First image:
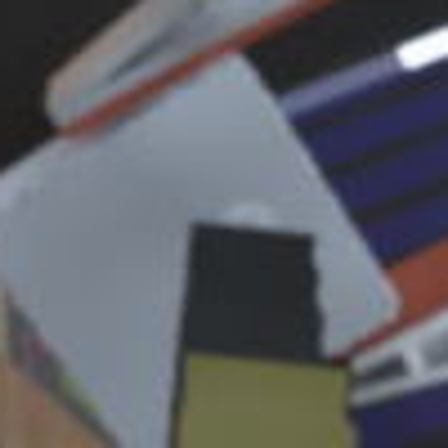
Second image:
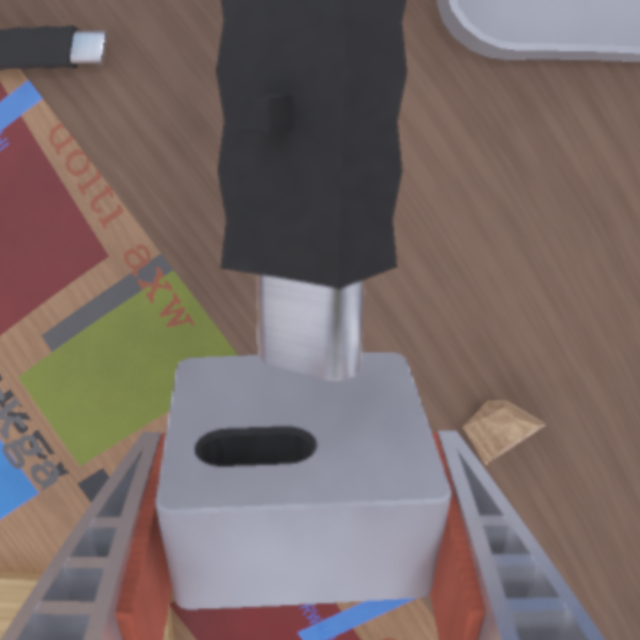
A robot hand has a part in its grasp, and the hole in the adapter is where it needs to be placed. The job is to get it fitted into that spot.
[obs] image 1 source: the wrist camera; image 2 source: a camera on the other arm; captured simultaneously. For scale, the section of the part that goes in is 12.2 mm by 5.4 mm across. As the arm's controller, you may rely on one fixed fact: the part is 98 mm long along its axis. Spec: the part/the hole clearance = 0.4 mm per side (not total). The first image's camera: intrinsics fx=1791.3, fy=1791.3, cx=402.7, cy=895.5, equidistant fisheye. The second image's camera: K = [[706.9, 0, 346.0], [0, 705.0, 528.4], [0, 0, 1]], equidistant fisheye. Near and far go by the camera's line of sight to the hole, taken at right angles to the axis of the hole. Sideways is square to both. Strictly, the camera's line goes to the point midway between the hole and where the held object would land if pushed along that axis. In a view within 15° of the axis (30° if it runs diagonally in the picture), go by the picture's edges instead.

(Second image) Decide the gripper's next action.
Swing the part's rear end 9° to the near side, pivoting on its leading end. Twist it 39° counterclockwise, as seen from its rear end. Shift the part 6 mm left. Then slide it straight in.
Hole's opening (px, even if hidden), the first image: (261, 283)
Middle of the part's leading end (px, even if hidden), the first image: (244, 262)
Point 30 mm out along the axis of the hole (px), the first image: (308, 376)
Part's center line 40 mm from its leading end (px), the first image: (243, 443)
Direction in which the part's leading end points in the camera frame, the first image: [-0.07, -0.64, 0.77]
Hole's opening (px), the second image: (255, 445)
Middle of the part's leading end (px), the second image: (308, 364)
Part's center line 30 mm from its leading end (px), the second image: (312, 77)
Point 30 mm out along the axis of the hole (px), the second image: (247, 192)
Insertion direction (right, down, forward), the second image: [-0.05, 0.72, 0.70]
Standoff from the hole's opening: 11 mm
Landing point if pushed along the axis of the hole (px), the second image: (307, 444)
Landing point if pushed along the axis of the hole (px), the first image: (231, 235)
